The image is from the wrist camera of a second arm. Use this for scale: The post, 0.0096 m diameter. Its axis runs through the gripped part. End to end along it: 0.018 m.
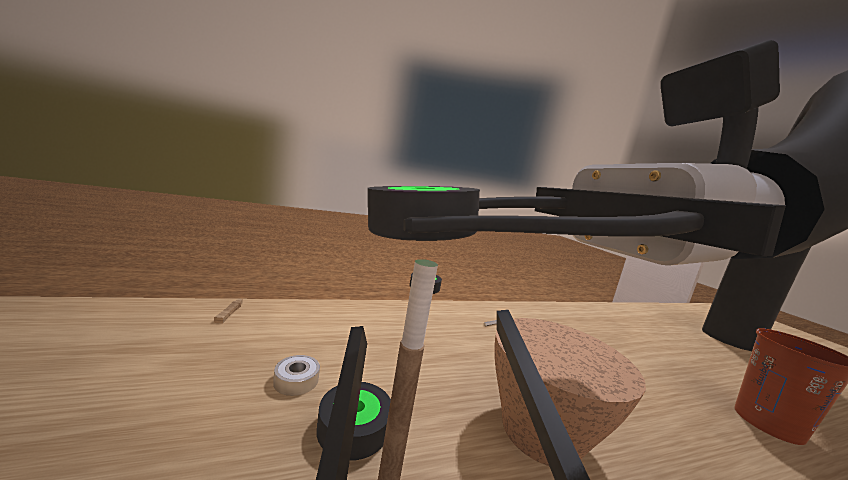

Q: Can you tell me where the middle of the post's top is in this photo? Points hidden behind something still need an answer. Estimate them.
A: (426, 263)
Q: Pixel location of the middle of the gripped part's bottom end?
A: (423, 229)
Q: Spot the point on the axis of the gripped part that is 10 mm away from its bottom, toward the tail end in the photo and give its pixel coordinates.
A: (423, 206)
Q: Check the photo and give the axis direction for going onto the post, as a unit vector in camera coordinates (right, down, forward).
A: [-0.16, 0.96, 0.22]
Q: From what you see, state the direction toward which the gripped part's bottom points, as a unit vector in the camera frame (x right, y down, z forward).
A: [-0.01, 0.98, 0.21]
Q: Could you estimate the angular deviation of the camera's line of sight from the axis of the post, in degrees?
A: 73
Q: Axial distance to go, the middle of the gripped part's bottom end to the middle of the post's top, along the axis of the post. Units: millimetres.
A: 11.7 mm
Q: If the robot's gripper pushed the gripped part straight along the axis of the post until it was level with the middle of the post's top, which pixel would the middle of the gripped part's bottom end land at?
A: (418, 255)
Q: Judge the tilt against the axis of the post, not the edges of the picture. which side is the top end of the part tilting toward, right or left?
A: left
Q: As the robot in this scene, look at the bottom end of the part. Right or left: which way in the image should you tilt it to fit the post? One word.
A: left
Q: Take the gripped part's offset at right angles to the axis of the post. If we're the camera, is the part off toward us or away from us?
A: away from us
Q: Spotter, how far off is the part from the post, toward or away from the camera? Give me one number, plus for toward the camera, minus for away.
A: -10.0 mm
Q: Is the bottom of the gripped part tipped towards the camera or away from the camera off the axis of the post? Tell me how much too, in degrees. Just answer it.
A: 0°
